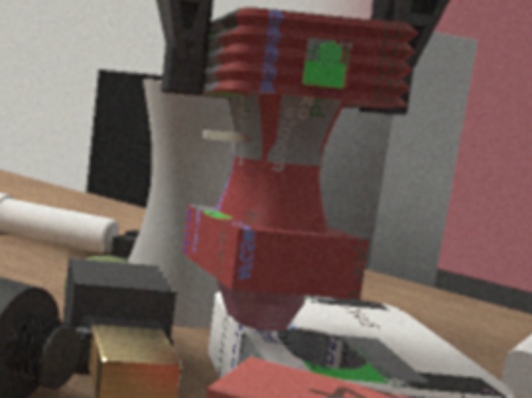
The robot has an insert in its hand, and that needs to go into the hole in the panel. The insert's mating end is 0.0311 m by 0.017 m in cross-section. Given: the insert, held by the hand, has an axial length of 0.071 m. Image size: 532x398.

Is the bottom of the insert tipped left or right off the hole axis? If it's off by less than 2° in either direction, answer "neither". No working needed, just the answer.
neither
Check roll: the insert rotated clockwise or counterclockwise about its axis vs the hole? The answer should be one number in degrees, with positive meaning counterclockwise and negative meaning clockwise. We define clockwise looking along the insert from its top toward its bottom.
+4
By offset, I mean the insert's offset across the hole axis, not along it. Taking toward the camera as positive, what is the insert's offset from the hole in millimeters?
5 mm
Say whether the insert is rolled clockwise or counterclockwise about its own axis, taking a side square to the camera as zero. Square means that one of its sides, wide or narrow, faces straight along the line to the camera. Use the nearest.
Counterclockwise
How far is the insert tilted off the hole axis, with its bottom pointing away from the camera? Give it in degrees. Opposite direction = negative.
-4
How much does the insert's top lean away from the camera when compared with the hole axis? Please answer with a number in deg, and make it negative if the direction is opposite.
+4
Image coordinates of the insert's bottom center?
(255, 320)
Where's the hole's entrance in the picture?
(318, 346)
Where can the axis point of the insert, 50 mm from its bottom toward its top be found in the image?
(280, 116)
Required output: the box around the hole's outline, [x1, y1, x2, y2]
[276, 327, 363, 368]
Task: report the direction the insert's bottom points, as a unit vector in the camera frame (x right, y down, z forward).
[-0.09, 0.99, 0.11]
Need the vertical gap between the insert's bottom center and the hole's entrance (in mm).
5 mm
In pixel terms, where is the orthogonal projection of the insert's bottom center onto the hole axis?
(321, 326)
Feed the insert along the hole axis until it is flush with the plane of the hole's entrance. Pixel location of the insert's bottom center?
(252, 340)
